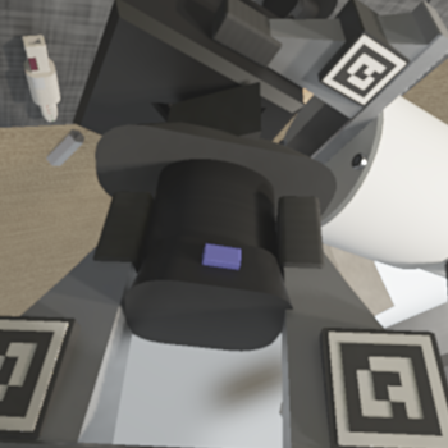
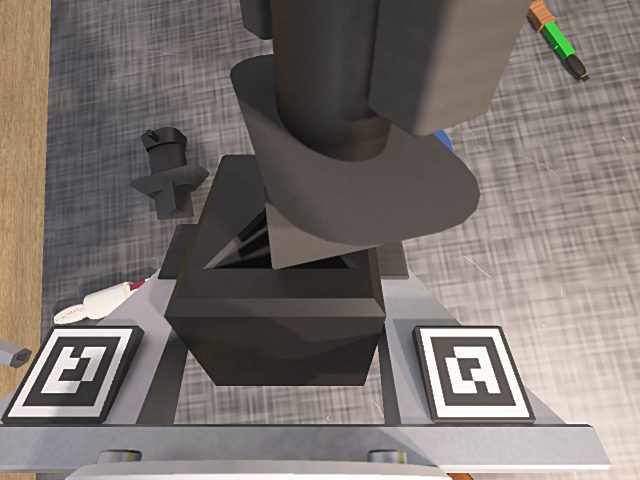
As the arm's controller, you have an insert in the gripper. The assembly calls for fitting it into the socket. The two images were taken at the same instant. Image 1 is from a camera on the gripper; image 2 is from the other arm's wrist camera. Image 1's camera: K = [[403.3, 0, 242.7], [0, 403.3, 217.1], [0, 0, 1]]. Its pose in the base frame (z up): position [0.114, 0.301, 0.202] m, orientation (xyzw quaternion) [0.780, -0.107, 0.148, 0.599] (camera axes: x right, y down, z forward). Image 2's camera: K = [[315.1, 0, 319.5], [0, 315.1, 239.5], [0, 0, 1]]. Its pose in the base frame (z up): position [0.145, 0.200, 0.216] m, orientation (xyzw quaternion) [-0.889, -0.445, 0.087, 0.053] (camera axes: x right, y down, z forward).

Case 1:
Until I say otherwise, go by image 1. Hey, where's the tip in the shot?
[223, 113]
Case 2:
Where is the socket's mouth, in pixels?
[209, 131]
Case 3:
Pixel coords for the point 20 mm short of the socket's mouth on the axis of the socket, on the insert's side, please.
[202, 182]
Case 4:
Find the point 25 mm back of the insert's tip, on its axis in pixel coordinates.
[218, 178]
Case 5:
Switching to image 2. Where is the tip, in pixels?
[320, 234]
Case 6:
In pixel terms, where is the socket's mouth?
[283, 235]
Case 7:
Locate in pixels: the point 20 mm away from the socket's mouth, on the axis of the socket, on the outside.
[274, 158]
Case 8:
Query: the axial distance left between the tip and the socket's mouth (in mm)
1
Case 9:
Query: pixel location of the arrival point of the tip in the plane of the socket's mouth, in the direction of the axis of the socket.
[320, 236]
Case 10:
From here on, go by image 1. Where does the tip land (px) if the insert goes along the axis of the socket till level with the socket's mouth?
[223, 111]
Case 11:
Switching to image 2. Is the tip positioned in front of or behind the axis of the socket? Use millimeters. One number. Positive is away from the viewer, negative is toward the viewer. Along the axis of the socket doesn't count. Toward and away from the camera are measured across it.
-1
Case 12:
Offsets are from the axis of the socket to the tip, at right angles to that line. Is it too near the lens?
Yes
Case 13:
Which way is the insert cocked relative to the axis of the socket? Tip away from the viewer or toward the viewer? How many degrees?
0°
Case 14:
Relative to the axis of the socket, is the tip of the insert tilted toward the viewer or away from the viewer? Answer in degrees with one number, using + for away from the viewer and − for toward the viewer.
0
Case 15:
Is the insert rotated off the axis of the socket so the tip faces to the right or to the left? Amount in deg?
3° left
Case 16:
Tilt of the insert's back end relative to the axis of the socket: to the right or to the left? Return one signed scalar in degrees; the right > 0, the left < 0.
3
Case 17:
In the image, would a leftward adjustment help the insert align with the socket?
Yes
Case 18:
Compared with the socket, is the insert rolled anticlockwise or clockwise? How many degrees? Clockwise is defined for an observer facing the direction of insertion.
18° anticlockwise
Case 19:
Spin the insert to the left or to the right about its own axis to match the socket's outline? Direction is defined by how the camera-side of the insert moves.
left
